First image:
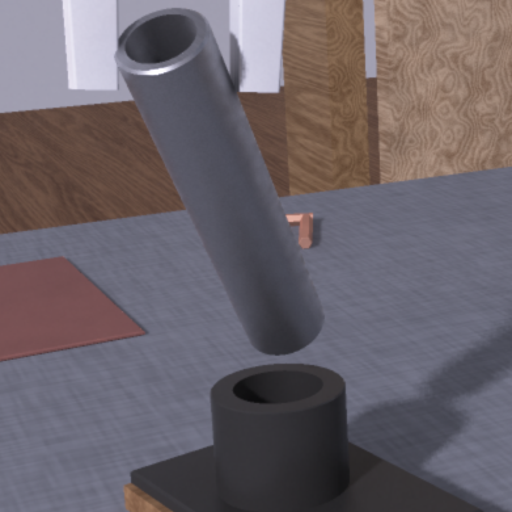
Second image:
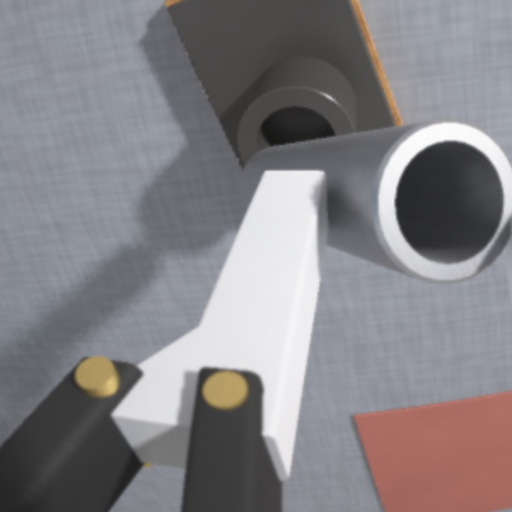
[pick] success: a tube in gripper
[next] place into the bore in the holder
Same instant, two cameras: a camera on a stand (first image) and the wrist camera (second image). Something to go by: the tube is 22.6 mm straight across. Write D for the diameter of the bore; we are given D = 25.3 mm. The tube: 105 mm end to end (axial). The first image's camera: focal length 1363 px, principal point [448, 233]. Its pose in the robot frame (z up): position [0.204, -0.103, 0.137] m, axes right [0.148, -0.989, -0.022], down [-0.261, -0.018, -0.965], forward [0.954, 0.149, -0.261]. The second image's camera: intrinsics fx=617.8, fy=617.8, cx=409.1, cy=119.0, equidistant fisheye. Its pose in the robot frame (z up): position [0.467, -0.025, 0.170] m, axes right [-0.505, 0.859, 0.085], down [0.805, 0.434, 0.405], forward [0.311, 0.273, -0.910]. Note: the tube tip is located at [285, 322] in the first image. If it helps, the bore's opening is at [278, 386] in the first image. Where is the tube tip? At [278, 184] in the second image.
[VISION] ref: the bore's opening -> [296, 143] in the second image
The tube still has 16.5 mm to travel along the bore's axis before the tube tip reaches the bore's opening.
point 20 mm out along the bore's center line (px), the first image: [274, 318]
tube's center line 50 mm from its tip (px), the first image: [233, 203]
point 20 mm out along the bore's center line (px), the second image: [290, 174]
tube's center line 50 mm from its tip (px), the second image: [329, 190]
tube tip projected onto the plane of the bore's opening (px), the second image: [283, 158]
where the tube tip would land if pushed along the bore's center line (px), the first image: [288, 378]
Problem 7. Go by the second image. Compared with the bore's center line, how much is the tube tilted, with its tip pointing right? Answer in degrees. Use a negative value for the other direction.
-13
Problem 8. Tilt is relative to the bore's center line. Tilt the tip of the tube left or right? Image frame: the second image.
Right
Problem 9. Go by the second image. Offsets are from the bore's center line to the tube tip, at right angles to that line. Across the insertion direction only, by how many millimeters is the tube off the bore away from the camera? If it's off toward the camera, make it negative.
+6 mm
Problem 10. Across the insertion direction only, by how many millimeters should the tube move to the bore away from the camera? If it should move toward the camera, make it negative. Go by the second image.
-6 mm
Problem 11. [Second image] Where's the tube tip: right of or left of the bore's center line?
left
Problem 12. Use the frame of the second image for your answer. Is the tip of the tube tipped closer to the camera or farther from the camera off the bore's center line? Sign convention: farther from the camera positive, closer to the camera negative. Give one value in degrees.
32
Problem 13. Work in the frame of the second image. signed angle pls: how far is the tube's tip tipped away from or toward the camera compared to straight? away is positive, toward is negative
+32°
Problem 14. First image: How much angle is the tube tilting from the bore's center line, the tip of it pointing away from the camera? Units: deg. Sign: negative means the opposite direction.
32
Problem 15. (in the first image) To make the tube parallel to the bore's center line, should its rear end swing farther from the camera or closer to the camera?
farther
